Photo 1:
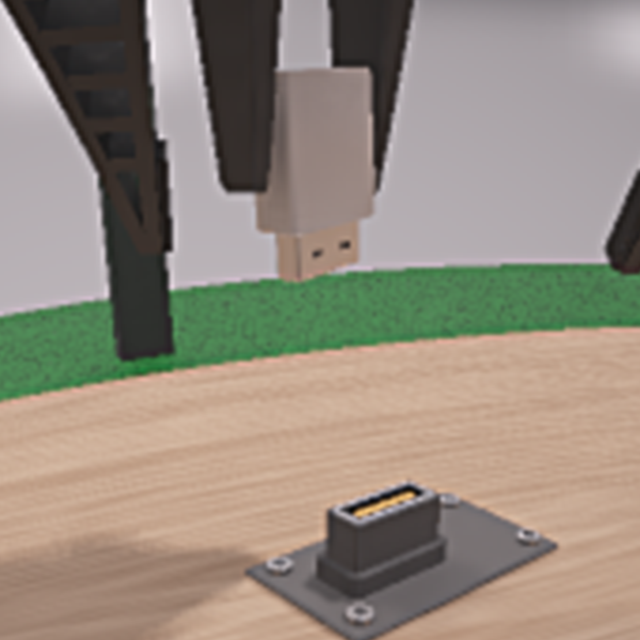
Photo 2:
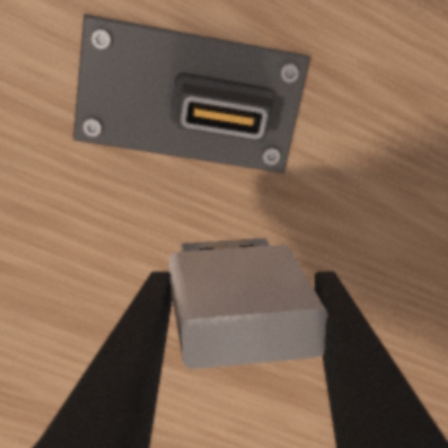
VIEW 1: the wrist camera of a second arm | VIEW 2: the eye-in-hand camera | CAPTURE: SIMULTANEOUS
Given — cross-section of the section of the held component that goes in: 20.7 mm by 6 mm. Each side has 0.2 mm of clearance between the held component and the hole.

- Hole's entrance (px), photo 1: [385, 501]
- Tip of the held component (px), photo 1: [320, 269]
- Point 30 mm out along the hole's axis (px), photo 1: [388, 361]
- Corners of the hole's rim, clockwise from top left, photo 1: [337, 509], [409, 483], [430, 493], [358, 520]
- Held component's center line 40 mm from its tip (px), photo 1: [309, 76]
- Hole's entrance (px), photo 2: [224, 118]
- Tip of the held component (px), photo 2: [224, 251]
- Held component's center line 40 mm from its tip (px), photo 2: [254, 335]
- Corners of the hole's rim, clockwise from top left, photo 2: [188, 100], [263, 113], [258, 135], [184, 123]
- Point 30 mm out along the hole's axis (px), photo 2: [231, 152]
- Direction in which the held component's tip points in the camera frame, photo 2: [-0.16, -0.43, 0.89]
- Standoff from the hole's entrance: 45.9 mm
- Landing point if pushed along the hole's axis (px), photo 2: [214, 182]
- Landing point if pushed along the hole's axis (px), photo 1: [322, 473]
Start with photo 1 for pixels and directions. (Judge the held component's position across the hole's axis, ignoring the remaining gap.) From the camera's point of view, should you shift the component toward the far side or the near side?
The near side
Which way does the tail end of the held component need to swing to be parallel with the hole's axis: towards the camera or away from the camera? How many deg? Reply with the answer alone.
Away, 5°
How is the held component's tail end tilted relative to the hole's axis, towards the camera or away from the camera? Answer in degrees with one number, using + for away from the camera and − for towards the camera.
-5
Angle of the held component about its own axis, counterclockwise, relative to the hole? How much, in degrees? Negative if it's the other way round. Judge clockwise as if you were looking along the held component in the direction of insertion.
+11
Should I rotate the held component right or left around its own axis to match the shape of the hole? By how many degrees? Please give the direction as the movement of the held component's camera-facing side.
Left, 11°
